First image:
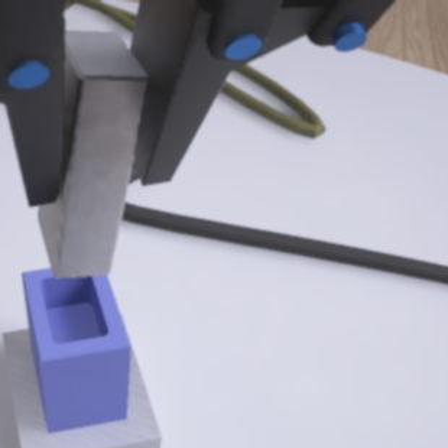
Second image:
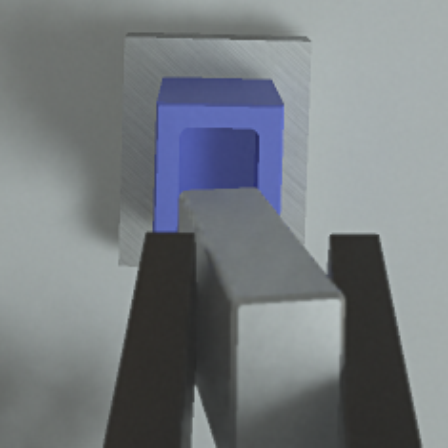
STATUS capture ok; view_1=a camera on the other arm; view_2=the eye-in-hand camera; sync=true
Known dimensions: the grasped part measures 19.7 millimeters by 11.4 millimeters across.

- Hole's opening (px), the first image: (73, 306)
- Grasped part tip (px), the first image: (72, 245)
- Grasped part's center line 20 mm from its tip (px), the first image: (84, 162)
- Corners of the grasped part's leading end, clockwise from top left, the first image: (39, 218), (86, 216), (107, 275), (55, 278)
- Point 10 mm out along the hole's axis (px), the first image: (71, 274)
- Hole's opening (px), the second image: (217, 193)
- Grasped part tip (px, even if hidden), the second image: (218, 258)
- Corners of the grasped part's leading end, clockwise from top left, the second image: (182, 193), (255, 190), (253, 322), (180, 326)
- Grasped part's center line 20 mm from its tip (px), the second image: (245, 311)
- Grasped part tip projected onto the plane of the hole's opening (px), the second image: (216, 215)
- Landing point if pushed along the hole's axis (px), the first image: (75, 317)
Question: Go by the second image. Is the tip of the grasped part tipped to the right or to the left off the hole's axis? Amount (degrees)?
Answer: 8 deg left
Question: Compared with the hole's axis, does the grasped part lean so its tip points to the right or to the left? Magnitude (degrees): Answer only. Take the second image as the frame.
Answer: 8 deg left
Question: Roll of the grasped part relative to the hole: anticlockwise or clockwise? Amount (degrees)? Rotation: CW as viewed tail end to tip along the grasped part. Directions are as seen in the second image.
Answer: 1 deg anticlockwise
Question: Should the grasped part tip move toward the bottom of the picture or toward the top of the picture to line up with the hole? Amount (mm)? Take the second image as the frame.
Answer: 3.5 mm up
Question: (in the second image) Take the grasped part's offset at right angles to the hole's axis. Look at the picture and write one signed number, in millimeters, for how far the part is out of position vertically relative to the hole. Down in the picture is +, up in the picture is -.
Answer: +3.5 mm
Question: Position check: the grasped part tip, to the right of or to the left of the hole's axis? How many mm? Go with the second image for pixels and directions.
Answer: 0.3 mm left
